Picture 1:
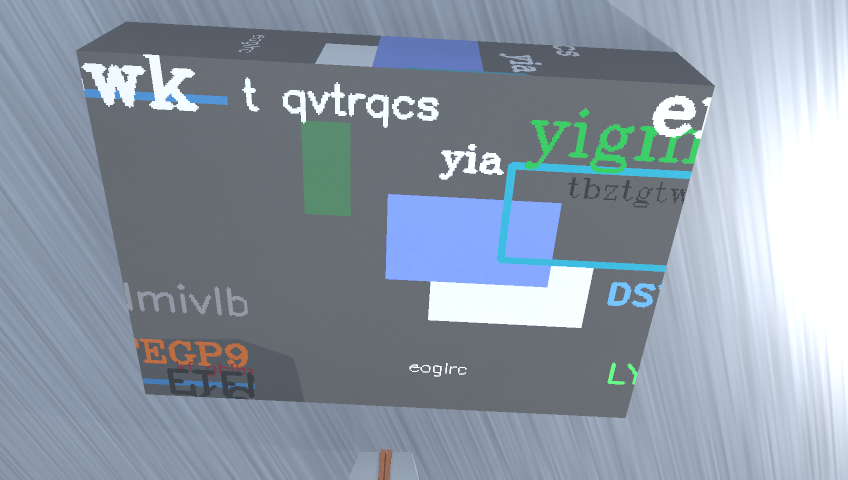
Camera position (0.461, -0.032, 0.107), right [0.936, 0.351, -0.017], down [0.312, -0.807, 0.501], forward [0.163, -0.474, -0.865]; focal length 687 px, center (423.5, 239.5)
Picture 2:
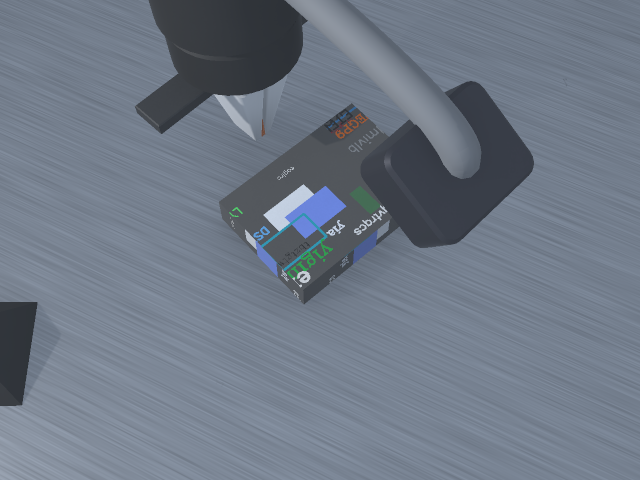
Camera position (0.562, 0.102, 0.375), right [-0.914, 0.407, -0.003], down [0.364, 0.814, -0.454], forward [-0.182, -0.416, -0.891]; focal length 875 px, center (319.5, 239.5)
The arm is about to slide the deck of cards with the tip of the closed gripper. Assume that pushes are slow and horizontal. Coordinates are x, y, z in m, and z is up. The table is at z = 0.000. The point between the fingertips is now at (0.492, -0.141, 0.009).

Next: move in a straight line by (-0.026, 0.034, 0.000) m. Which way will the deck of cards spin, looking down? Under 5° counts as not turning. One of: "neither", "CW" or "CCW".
CW
